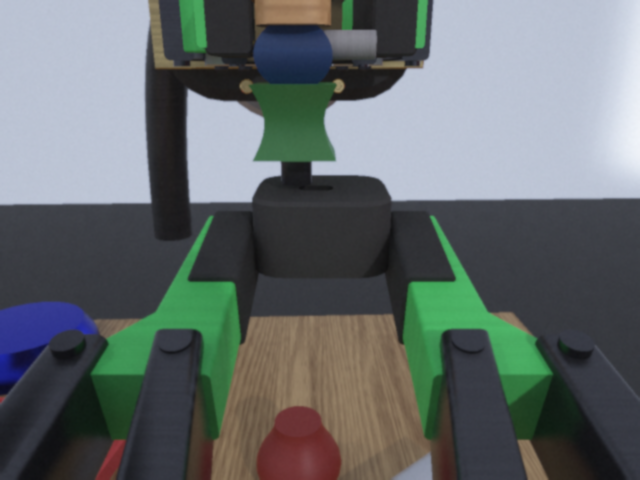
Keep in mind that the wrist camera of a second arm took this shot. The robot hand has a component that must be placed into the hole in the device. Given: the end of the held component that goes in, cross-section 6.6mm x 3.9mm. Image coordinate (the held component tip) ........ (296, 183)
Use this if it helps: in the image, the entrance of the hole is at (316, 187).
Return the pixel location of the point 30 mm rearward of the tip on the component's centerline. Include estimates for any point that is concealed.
(293, 32)
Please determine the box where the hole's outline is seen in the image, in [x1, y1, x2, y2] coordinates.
[298, 185, 333, 190]
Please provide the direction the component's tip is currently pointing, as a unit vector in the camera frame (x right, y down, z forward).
[0.00, 0.94, 0.35]
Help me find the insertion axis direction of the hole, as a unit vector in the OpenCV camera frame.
[0.00, 0.94, 0.35]
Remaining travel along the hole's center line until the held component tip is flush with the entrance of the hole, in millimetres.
1.2 mm
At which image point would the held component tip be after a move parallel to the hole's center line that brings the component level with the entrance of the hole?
(296, 188)
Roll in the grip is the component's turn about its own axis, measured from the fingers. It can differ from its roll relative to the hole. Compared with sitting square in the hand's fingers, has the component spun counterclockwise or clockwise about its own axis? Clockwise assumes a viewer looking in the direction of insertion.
Clockwise
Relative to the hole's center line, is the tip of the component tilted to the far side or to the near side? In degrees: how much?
0°
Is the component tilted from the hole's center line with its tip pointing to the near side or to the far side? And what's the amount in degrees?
0°
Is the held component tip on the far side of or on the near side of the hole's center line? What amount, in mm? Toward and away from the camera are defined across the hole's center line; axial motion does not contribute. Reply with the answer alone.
Near side, 0.5 mm
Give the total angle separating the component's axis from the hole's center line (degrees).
0°
